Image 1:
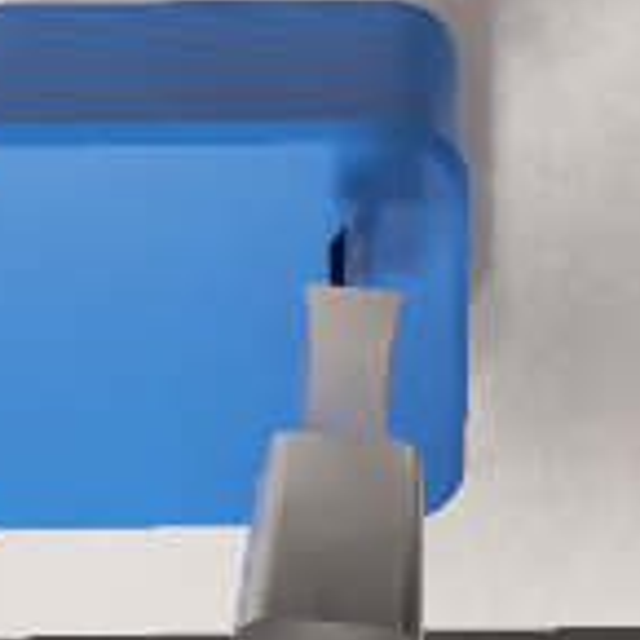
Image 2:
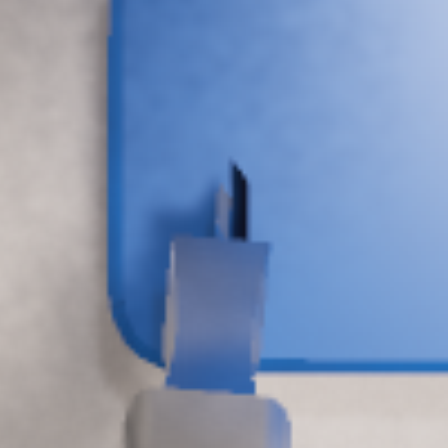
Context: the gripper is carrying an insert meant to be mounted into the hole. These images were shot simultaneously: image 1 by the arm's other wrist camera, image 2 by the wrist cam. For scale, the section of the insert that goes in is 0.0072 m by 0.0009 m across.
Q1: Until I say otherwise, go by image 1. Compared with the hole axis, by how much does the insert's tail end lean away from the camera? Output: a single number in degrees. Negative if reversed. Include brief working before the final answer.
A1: If it were straight, the insert would be seen about 32° from end-on
It's seen about 19° from end-on
Its tail end leans 32 - 19 = 13° closer to the camera, so its leading end points farther from the camera
Answer: -13

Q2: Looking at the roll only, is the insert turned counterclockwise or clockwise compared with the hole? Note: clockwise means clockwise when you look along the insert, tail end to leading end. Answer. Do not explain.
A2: clockwise

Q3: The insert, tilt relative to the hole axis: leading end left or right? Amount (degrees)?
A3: 2° right
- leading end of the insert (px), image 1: (354, 274)
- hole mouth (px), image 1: (338, 270)
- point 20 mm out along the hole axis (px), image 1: (338, 419)
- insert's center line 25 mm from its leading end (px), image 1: (345, 395)
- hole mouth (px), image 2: (239, 212)
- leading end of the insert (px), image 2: (221, 224)
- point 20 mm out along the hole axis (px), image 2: (226, 244)
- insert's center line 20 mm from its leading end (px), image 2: (214, 321)
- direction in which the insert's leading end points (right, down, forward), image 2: [0.00, -0.25, 0.97]
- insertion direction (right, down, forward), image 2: [0.03, -0.03, 1.00]
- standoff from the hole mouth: 1.8 mm
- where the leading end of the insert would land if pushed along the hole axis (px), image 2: (223, 221)
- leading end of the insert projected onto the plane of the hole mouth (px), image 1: (354, 262)

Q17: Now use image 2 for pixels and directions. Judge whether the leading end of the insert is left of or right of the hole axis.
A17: left

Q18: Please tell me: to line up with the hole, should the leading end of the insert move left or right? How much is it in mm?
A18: 1.3 mm right
